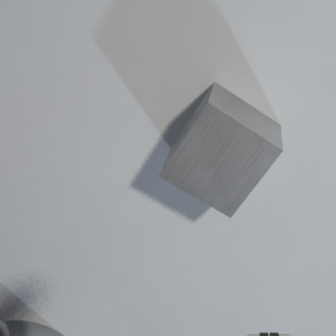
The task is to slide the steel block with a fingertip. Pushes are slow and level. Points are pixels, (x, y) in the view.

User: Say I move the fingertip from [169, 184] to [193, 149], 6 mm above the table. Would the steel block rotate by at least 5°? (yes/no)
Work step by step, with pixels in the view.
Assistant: In the view, it goes mostly up.
The center of mass is at [222, 149]. Projected to the push's height, it's at [224, 140].
The push's line passes left of the center of mass.
Pushing up, left of the center of mass, turns it clockwise.
Answer: yes
